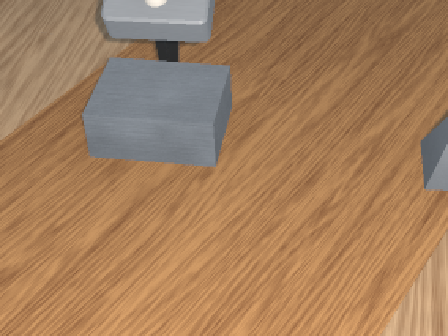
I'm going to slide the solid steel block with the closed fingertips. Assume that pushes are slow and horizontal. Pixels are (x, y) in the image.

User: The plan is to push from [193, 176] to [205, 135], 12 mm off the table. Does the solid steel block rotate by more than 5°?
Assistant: Yes.
